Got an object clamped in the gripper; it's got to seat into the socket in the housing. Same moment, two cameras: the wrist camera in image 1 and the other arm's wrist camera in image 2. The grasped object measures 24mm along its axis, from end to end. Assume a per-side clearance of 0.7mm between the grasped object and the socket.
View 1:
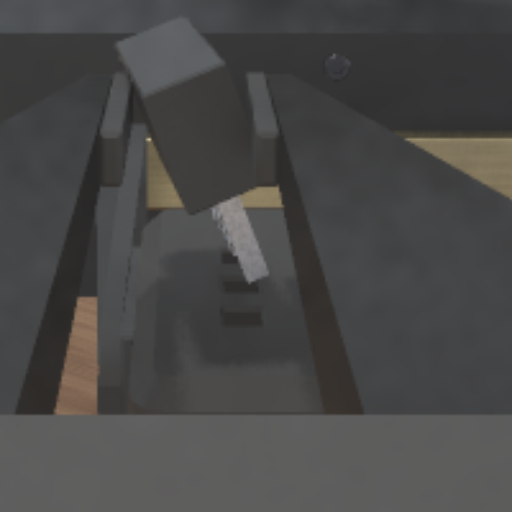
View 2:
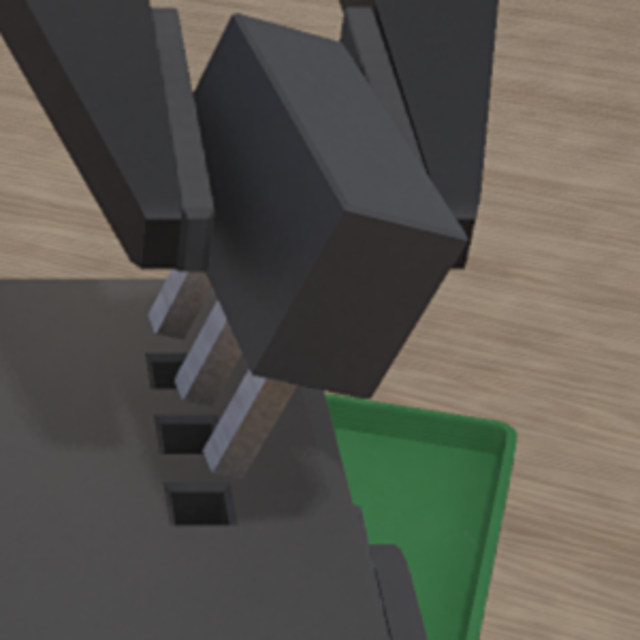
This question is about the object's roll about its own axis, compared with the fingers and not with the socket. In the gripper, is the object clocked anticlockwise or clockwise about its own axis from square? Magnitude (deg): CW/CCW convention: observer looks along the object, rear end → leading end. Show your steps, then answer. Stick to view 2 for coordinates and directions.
Across its leading end, its midline runs from [178, 390] to [207, 396]
Square in the fingers, that would run from [178, 388] to [208, 398]
So it's rolled about 10° anticlockwise
=> Anticlockwise, 10°

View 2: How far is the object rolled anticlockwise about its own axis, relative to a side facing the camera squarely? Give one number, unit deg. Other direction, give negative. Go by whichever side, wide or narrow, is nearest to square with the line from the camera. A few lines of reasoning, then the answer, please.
Across its leading end, its midline runs from [178, 390] to [207, 396]
Square to the camera, that would run from [178, 385] to [207, 401]
So it's rolled about 31° anticlockwise
=> 31

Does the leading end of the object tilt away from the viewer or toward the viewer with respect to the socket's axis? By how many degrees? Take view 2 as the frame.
Toward, 4°

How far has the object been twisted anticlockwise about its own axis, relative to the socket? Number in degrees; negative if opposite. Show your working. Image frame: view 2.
Across its leading end, its midline runs from [178, 390] to [207, 396]
Matched to the socket, that would run from [178, 388] to [208, 397]
So it's rolled about 10° anticlockwise
=> 10

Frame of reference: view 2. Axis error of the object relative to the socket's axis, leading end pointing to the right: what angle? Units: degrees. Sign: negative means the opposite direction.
-20

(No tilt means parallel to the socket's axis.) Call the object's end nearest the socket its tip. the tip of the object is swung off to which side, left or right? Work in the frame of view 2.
left

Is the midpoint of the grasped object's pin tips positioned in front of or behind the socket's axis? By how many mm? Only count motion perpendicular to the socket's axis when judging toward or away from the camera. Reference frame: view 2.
In front, 0.4 mm
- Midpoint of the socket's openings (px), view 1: [240, 284]
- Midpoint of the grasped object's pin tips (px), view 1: [241, 247]
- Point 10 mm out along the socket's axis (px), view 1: [241, 198]
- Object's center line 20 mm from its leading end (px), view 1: [177, 85]
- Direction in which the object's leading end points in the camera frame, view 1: [0.35, 0.91, 0.21]
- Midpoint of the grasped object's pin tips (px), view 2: [193, 393]
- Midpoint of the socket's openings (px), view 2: [188, 434]
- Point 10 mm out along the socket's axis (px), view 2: [199, 322]
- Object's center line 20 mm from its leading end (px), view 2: [317, 166]
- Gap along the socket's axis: 4.1 mm
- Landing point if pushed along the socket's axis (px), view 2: [188, 438]
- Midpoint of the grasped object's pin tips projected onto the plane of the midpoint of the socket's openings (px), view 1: [241, 282]

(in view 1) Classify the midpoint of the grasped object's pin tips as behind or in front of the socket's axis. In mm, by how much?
Behind, 0.4 mm

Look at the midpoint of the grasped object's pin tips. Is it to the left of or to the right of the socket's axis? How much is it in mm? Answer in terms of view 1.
0.0 mm
